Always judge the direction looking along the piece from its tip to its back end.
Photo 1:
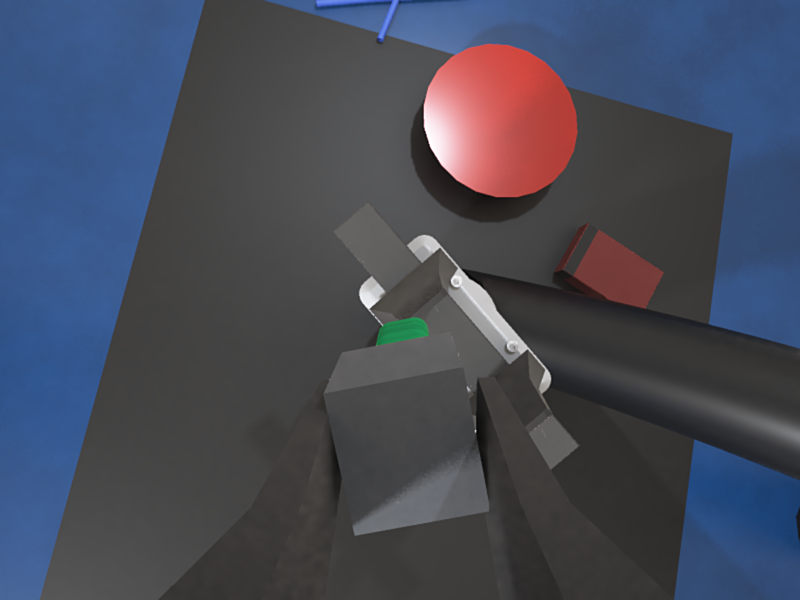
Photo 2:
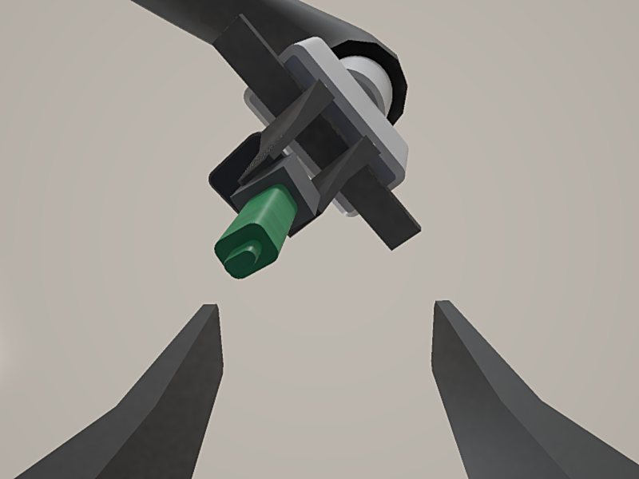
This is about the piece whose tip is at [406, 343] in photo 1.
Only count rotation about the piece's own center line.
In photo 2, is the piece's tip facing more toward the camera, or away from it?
toward
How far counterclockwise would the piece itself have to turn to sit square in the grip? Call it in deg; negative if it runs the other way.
10
